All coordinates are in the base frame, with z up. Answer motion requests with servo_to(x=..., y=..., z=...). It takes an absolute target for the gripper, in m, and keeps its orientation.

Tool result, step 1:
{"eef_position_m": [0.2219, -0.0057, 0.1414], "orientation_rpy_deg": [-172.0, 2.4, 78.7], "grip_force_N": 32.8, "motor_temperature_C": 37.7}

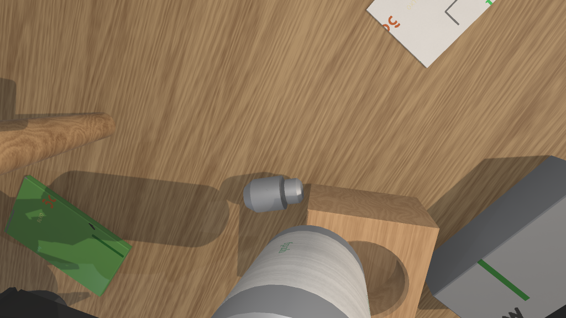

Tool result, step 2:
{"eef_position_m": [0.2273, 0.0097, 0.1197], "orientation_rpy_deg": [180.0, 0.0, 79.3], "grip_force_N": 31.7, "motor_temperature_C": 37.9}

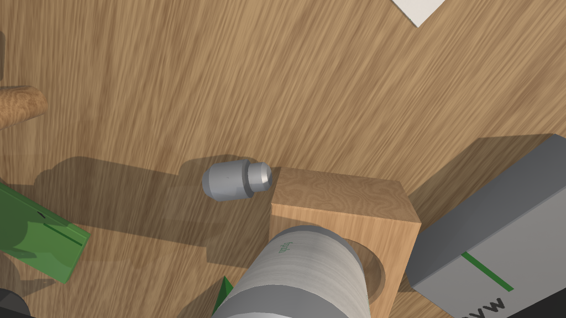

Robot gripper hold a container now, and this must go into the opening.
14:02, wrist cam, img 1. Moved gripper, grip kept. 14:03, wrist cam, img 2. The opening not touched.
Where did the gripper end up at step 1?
[0.2219, -0.0057, 0.1414]
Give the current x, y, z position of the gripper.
[0.2273, 0.0097, 0.1197]
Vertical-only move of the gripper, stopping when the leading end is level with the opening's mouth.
servo_to(x=0.2273, y=0.0097, z=0.1084)
